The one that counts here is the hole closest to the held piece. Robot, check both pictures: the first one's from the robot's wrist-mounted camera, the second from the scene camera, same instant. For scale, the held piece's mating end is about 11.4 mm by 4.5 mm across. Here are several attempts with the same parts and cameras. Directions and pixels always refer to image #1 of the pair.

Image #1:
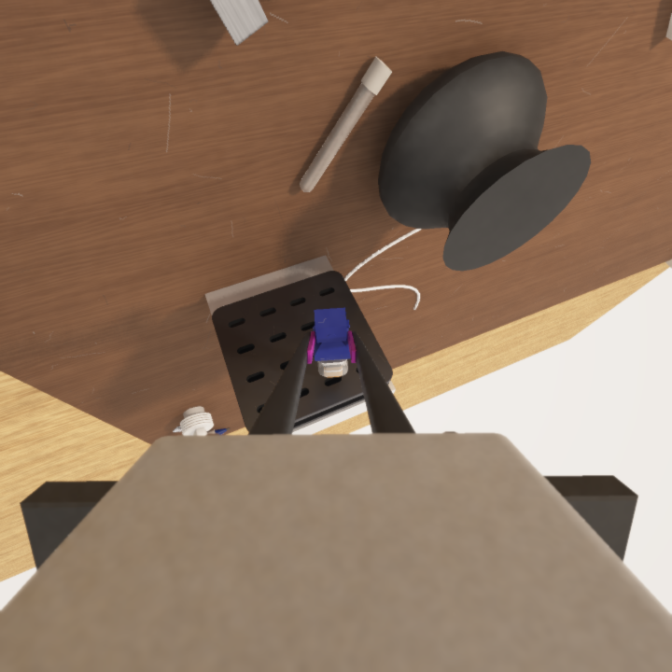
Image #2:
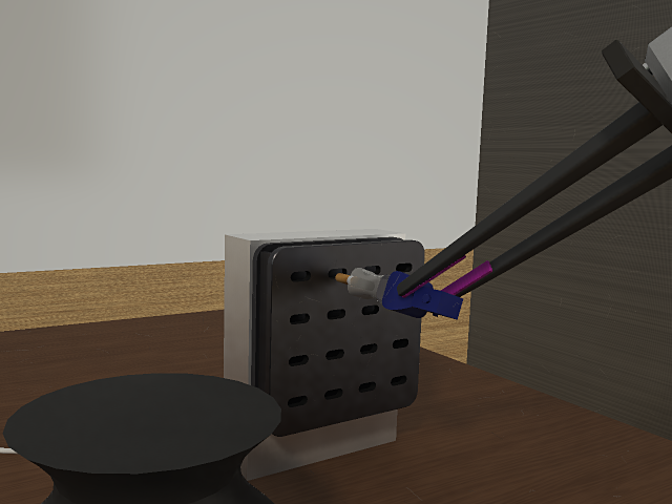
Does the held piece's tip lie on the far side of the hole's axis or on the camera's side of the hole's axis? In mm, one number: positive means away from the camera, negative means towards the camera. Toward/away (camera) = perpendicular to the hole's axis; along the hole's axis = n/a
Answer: 2.0

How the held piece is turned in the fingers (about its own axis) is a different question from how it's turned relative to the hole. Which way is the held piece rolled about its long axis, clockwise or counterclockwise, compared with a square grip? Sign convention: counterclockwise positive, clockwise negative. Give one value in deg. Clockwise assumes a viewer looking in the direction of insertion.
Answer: 3

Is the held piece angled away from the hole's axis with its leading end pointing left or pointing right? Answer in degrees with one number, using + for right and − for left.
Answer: 2

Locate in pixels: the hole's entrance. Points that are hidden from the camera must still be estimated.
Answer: (332, 380)

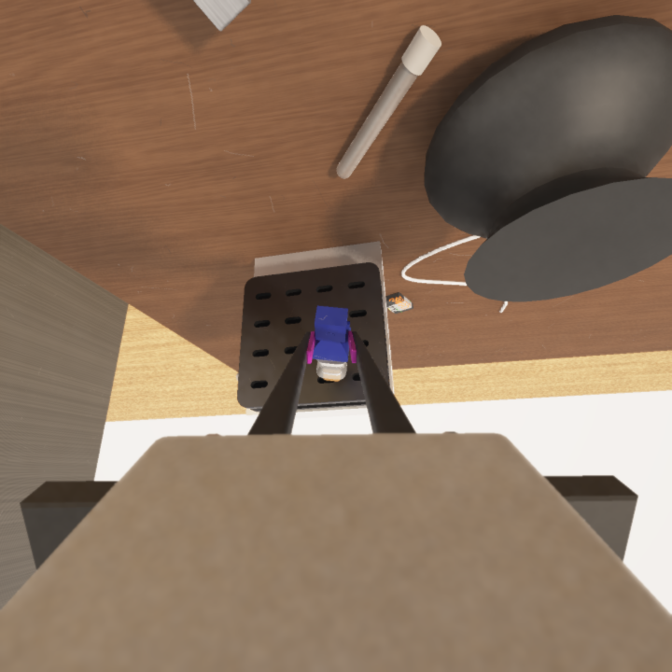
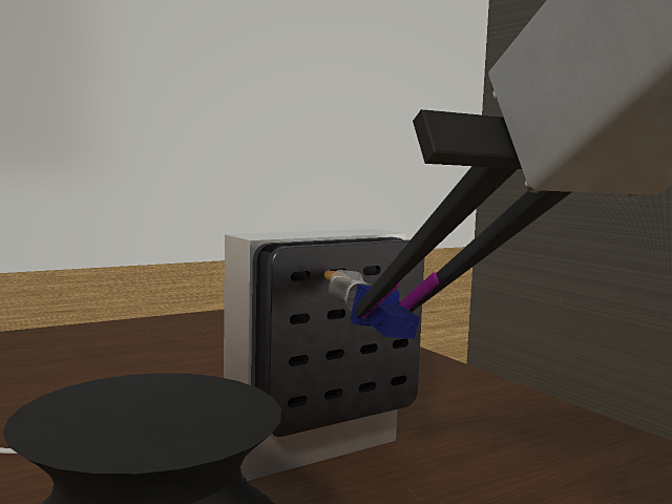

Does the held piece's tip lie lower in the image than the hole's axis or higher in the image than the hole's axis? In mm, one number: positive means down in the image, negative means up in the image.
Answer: -0.4

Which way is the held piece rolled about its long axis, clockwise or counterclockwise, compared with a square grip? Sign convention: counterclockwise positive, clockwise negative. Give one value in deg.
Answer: -7

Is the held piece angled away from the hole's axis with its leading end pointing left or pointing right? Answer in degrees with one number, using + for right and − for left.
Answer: -11

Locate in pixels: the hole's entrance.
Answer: (326, 379)

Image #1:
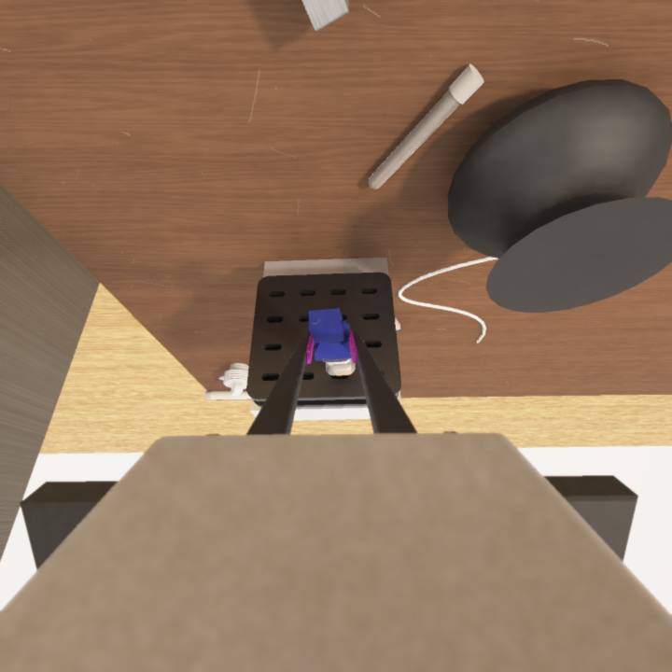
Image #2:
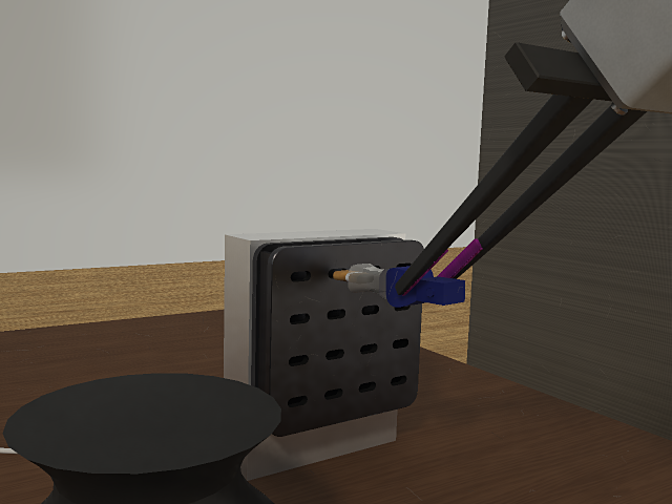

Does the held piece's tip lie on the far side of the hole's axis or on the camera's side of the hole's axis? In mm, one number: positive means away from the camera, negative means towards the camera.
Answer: -0.5

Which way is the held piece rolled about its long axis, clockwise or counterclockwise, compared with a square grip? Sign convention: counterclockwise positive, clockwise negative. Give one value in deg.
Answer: 0

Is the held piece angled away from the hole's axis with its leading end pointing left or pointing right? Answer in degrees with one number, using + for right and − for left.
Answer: 6

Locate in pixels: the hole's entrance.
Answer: (339, 375)
